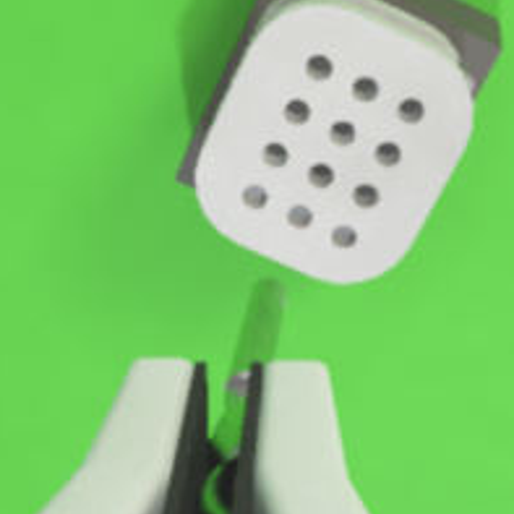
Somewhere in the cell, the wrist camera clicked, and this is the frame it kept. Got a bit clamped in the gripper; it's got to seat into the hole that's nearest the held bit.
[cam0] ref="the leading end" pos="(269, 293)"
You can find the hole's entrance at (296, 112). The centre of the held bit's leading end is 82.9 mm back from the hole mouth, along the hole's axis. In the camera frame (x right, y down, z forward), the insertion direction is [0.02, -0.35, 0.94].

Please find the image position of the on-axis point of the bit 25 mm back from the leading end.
(249, 379)
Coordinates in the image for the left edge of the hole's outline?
(283, 110)
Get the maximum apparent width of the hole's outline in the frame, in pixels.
26
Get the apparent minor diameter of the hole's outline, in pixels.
25
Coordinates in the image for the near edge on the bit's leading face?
(271, 279)
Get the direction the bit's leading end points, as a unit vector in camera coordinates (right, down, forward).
[0.05, -0.32, 0.95]
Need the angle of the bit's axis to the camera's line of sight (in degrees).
25.1
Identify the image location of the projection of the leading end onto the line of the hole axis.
(269, 292)
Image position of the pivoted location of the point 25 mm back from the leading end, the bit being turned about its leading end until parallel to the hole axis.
(255, 385)
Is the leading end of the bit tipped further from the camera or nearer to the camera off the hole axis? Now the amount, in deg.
1.7° further
